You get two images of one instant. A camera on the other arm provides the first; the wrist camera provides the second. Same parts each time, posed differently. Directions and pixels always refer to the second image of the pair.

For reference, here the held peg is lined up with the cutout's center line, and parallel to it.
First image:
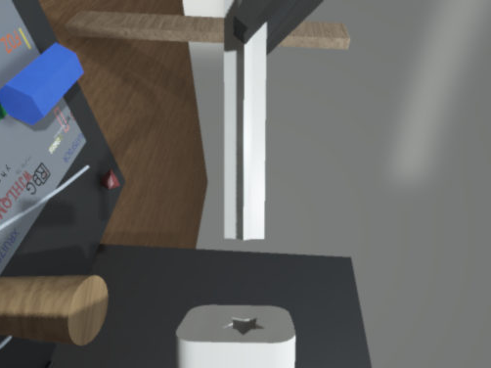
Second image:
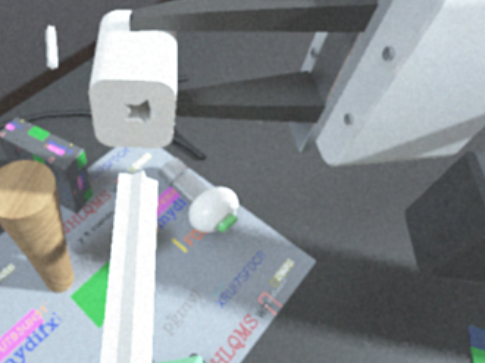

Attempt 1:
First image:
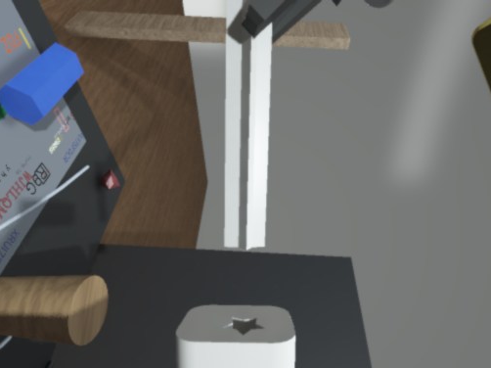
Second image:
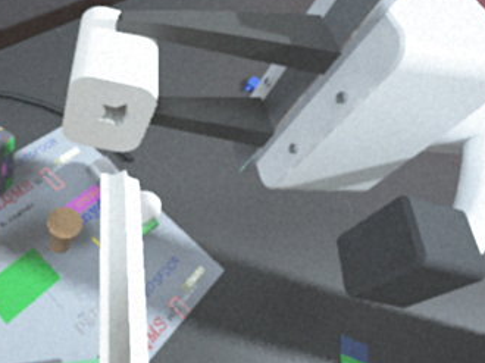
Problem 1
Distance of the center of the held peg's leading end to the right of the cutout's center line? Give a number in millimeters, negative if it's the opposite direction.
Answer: +2
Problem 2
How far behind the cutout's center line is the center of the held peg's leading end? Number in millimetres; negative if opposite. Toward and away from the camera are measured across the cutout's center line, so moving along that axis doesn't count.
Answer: 0

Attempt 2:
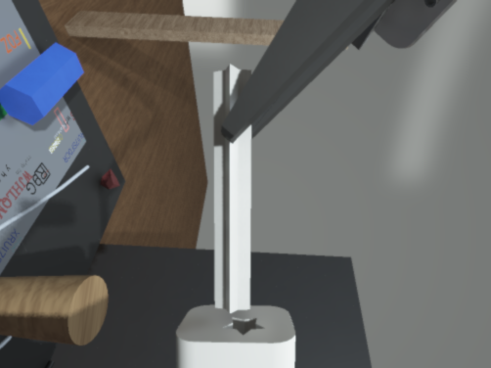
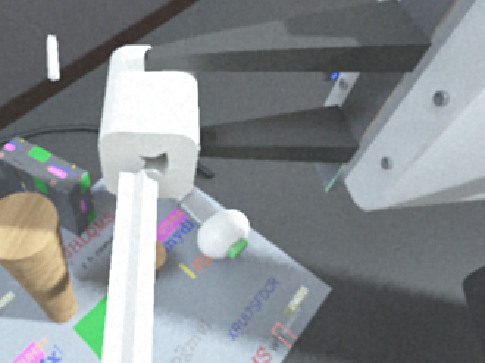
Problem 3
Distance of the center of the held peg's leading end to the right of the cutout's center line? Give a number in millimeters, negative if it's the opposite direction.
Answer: -6
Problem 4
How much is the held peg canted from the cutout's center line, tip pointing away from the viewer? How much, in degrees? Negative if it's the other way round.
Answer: 0
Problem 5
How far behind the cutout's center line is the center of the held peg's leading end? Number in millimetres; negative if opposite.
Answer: +4

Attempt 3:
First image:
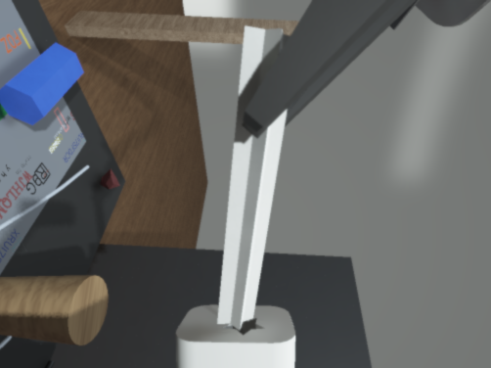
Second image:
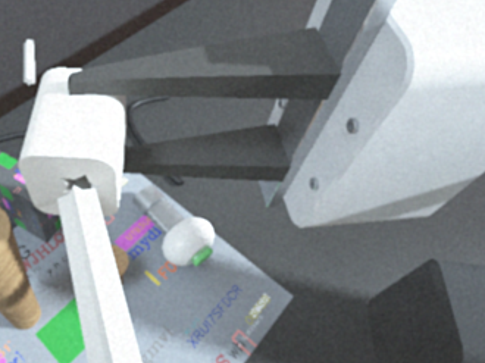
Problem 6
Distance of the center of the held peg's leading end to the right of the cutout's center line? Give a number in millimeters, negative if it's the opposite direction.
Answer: 0
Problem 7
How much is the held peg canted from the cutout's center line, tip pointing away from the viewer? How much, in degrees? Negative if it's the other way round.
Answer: +11
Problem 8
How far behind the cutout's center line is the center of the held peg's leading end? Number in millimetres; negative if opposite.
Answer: +3

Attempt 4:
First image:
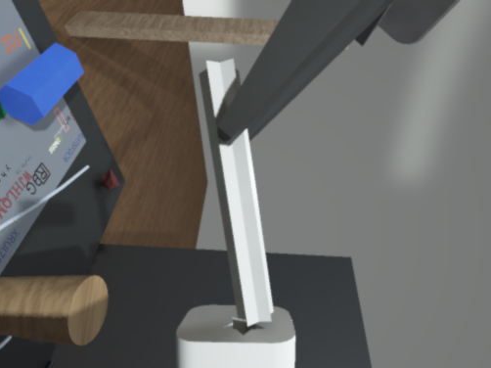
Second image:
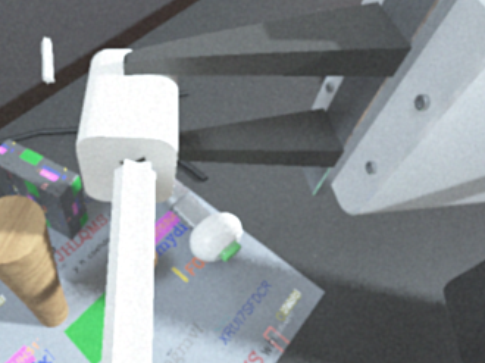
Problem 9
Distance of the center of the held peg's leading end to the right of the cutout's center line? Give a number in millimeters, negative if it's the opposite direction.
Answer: 0
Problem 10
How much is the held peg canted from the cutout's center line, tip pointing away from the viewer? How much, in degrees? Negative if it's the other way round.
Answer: -9
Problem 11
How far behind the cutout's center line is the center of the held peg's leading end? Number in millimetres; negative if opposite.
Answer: -4

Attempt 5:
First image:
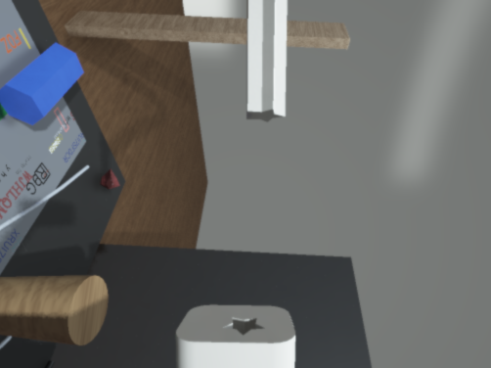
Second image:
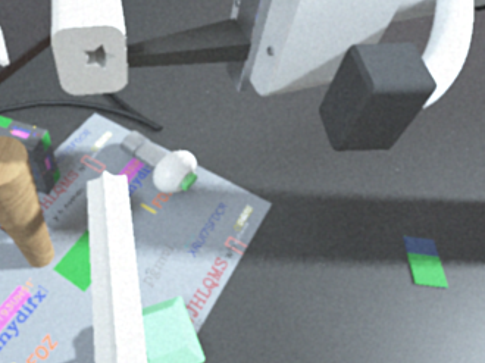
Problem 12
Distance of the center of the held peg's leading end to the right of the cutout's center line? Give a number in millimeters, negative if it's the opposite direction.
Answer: 0
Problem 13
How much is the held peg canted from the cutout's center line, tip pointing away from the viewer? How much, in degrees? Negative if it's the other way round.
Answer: 0
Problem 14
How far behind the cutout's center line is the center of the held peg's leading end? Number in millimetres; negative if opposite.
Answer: -6
